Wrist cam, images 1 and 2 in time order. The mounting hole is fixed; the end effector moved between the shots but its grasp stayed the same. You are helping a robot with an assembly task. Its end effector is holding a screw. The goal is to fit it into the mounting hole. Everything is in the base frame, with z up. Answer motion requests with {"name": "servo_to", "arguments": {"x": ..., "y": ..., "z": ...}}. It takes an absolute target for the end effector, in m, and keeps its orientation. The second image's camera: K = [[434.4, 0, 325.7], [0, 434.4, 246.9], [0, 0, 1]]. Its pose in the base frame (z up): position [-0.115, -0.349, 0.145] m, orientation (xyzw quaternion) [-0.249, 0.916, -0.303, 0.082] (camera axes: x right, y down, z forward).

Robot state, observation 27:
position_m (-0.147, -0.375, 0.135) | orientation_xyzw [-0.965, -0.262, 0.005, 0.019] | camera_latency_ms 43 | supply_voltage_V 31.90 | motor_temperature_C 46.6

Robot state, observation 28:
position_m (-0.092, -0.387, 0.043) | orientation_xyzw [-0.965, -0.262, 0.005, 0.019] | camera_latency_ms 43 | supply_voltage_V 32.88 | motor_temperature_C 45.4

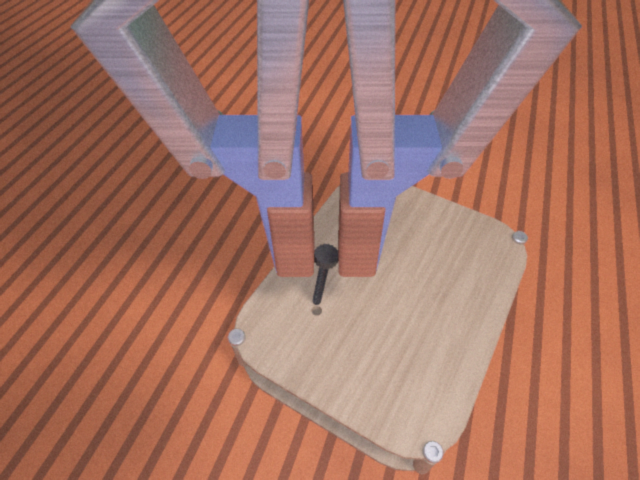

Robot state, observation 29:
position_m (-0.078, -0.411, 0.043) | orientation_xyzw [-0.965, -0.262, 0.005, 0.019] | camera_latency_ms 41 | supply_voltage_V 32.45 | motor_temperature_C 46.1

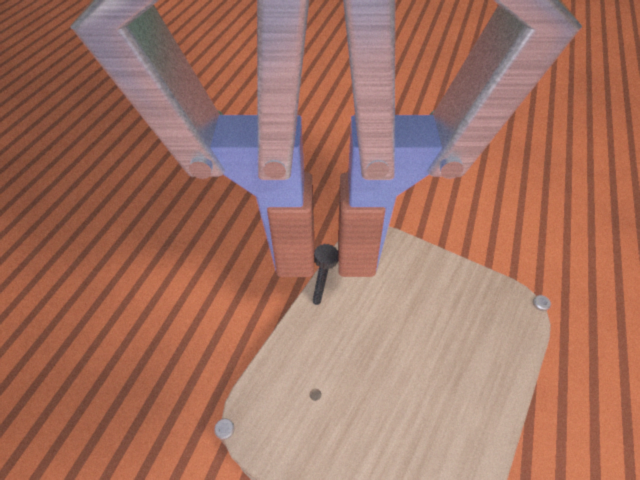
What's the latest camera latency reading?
41 ms
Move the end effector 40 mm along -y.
{"name": "servo_to", "arguments": {"x": -0.078, "y": -0.451, "z": 0.043}}
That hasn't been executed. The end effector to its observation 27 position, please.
{"name": "servo_to", "arguments": {"x": -0.147, "y": -0.375, "z": 0.135}}
